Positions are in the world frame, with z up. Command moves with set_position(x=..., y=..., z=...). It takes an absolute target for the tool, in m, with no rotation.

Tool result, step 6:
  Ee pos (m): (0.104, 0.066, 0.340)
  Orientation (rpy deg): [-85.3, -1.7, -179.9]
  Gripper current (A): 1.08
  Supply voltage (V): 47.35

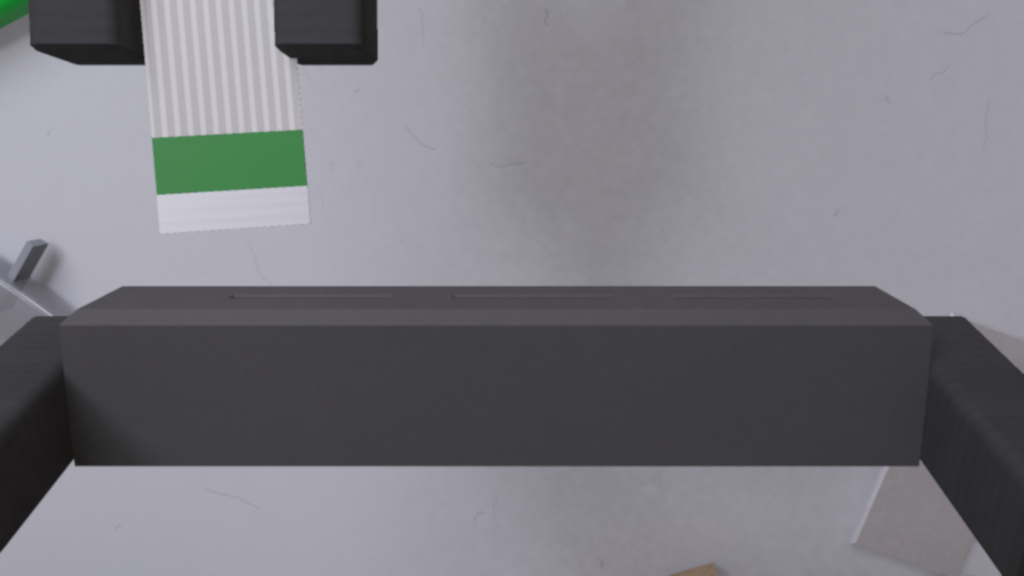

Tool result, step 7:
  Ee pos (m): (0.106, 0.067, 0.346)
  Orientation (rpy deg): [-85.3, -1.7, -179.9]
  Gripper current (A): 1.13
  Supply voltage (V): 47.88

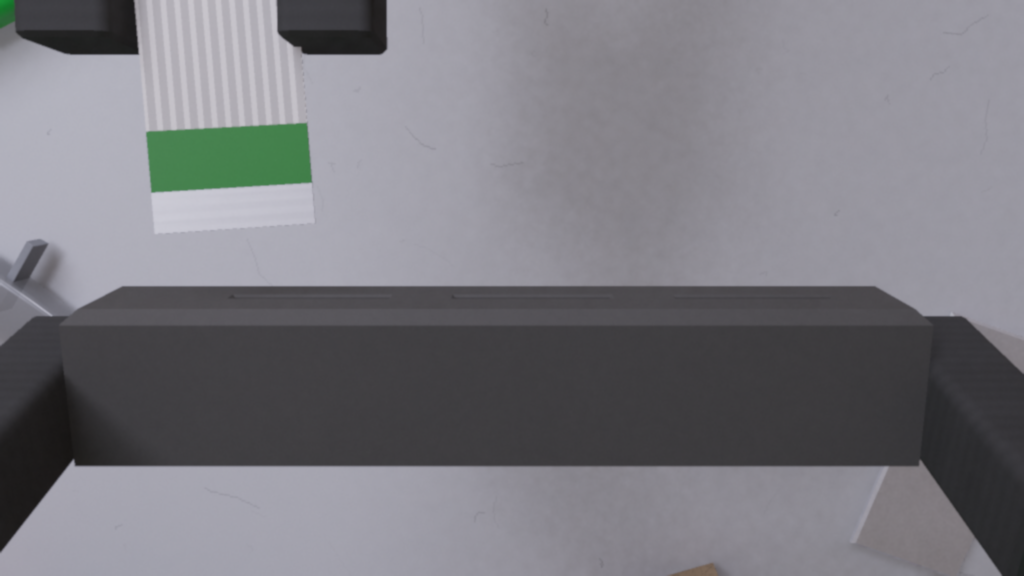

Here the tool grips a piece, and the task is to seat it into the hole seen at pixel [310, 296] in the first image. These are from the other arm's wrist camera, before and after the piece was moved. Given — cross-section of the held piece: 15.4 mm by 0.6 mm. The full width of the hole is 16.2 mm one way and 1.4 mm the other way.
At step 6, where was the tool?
(0.104, 0.066, 0.340)
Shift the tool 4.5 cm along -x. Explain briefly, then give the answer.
Now at (0.106, 0.067, 0.346)
Move by (-0.045, 0.000, 0.000)
x: 0.106 - 0.045 = 0.061
y: 0.067 + 0.000 = 0.067
z: 0.346 + 0.000 = 0.346
Answer: set_position(x=0.061, y=0.067, z=0.346)
